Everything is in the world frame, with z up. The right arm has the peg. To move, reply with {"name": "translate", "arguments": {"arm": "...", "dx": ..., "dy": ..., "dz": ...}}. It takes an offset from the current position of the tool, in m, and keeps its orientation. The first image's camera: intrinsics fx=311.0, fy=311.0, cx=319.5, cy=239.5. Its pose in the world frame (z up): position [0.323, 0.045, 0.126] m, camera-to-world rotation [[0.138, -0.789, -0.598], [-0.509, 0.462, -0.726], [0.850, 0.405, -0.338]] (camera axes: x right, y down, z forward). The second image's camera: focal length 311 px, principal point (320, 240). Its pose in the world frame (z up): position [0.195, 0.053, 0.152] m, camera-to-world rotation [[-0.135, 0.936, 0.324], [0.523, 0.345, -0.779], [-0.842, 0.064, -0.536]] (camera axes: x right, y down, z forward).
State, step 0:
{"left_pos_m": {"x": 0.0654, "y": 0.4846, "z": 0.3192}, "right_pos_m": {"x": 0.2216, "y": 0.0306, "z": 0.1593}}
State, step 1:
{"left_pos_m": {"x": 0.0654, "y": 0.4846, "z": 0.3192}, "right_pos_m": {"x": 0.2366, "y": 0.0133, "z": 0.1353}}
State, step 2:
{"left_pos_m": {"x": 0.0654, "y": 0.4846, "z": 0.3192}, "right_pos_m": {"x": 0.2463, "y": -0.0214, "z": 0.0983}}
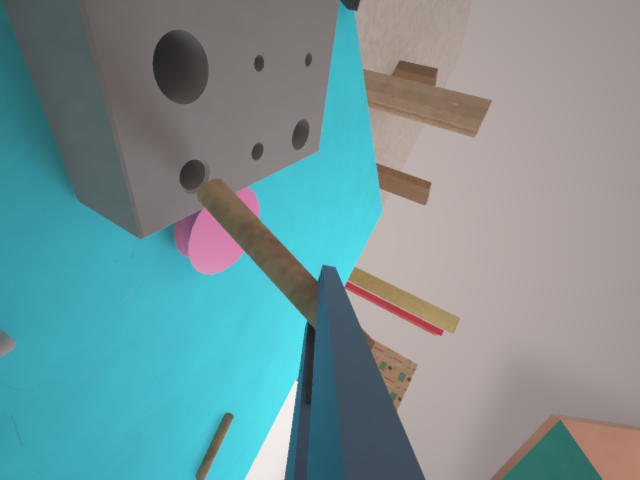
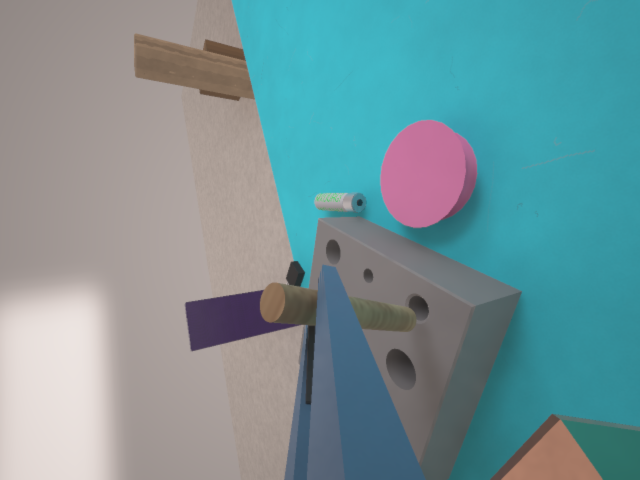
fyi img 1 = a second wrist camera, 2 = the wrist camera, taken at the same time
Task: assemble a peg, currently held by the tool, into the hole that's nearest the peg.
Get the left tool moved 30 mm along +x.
{"name": "translate", "arguments": {"arm": "left", "dx": 0.0300, "dy": 0.0000, "dz": 0.0000}}
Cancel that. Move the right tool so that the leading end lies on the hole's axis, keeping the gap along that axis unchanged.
{"name": "translate", "arguments": {"arm": "right", "dx": -0.0004, "dy": -0.0041, "dz": 0.0000}}
